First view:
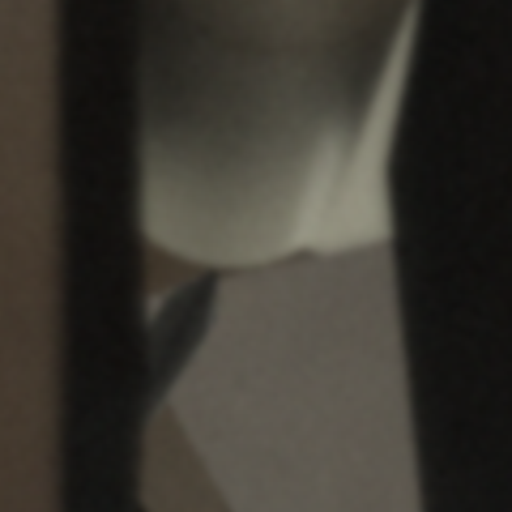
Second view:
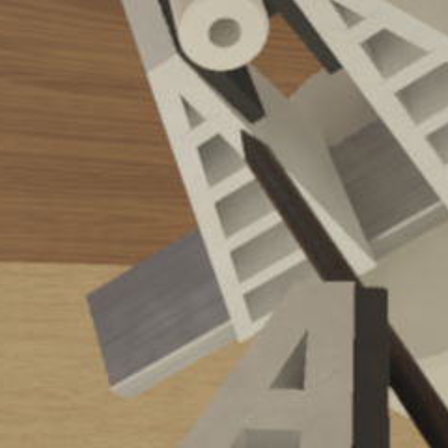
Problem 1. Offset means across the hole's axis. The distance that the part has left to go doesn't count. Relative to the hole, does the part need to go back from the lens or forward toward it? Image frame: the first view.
Forward toward the lens, 1.0 mm.
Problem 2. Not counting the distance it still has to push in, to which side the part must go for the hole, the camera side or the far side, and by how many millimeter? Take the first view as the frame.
To the camera side, 1.0 mm.
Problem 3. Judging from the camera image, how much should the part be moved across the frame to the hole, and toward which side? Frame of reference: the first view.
0.6 mm toward the left
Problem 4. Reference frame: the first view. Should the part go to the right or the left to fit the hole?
It should go to the left.
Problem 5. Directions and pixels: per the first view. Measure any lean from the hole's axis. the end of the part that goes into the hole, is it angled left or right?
right
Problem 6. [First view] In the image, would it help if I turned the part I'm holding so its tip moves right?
No
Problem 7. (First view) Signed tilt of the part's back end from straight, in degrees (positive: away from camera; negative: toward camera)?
-8°
